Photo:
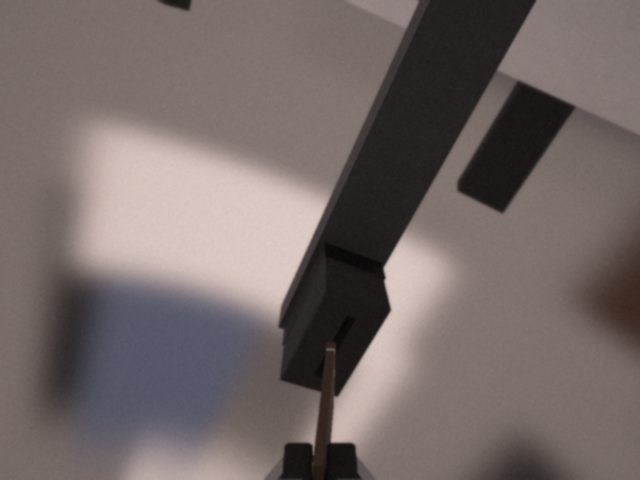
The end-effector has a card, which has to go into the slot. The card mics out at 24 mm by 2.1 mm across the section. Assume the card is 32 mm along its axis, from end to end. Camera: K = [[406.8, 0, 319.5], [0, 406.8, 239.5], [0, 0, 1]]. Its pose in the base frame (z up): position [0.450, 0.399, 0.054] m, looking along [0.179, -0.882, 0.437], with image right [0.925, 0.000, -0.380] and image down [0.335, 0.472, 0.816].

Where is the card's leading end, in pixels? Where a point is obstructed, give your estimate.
(330, 375)
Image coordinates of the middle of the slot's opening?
(334, 348)
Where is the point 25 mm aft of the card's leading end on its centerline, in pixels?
(321, 466)
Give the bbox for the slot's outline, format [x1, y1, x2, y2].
[313, 315, 356, 377]
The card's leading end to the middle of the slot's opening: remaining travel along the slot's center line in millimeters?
11.3 mm
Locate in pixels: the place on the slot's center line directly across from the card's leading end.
(335, 377)
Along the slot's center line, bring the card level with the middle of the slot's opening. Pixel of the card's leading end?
(330, 345)
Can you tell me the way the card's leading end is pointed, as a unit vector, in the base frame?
[0.08, -0.99, -0.07]
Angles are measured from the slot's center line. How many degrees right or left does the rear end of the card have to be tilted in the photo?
6° right.
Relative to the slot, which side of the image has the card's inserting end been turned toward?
Right
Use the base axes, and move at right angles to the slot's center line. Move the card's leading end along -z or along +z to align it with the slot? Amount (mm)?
+z, 0.5 mm
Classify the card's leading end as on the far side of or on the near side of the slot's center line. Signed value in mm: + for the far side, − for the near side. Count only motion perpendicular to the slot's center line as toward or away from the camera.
-1.1
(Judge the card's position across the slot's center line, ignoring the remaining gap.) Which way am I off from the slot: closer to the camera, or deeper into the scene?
Closer to the camera.
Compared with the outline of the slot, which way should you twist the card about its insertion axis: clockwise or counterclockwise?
Twist it clockwise.
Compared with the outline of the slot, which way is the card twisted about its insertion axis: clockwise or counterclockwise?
It's twisted counterclockwise.
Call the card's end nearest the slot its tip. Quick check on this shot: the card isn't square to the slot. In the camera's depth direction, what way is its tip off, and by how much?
Toward the camera, 2°
